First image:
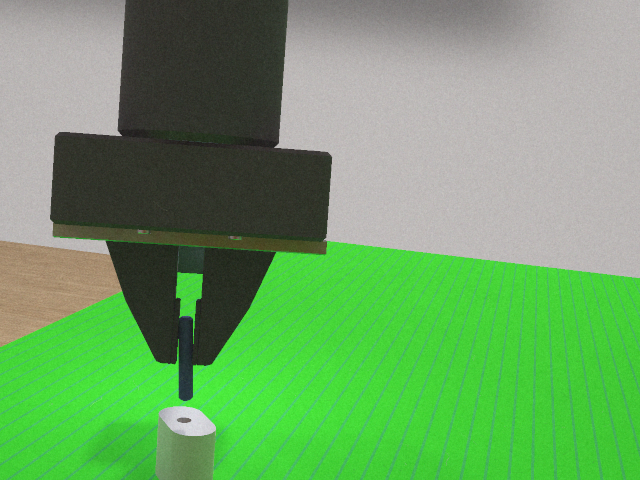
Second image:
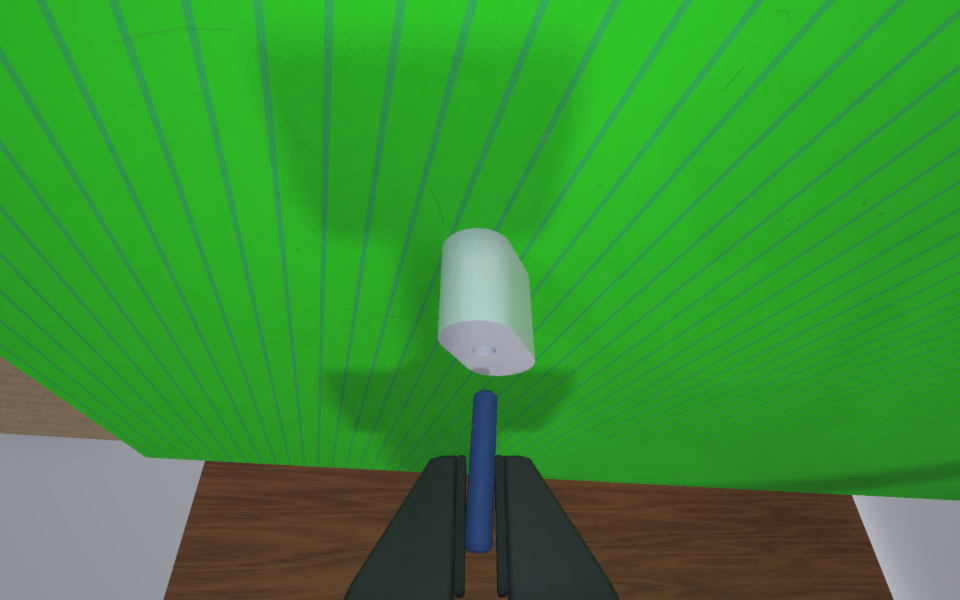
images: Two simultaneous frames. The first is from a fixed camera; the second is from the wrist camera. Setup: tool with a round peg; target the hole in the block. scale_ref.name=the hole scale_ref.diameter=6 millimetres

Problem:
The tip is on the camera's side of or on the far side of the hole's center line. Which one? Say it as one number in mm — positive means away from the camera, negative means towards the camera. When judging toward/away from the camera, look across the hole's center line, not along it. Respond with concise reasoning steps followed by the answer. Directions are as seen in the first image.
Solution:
The first image: tip at x=185, y=399, hole at x=184, y=420
The second image: tip at x=485, y=393, hole at x=484, y=350
Let g be the gap along the axis, d the offset away from the first image's camera, and s the offset to the right in the first image
s ≈ 0.2 mm
In the first image it looks 8.1 mm out along the axis: 0.93 g + 0.36 d = 8.1
In the second image it looks 10.0 mm out along the axis: 0.91 g - 0.42 d - 0.02 s = 10.0
Solving: g = 9.8 mm, d = -2.7 mm
Answer: -2.7
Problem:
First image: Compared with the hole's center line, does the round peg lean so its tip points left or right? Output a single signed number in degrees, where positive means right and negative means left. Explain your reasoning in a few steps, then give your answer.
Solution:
Tip at x=185, y=399
30 mm back along its center line: x=185, y=325
If it were straight, that would be at x=189, y=327
The difference has a component of 4.2 px left
At about 2.54 px/mm, that's 4.2 / 2.54 = 1.7 mm
Its tail end leans asin(1.7 / 30) = 3° that way, so its tip points right
Answer: 3
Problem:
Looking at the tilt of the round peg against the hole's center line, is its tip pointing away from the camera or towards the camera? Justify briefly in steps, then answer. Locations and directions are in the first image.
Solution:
If it were straight, the round peg would be seen about 70° from end-on
It's seen about 75° from end-on
Its tail end leans 75 - 70 = 5° away from the camera, so its tip points towards the camera
Answer: towards
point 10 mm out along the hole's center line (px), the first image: x=185, y=396
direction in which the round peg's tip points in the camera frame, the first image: [-0.02, 1.00, 0.09]
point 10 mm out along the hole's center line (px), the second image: x=484, y=389
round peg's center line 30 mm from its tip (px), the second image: x=478, y=531
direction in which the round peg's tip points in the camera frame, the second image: [0.05, -0.81, 0.59]
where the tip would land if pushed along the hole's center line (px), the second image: x=485, y=355
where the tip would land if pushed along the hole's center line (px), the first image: x=184, y=422
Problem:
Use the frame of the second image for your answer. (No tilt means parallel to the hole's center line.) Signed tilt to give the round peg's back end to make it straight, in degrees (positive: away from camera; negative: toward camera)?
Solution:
+5°
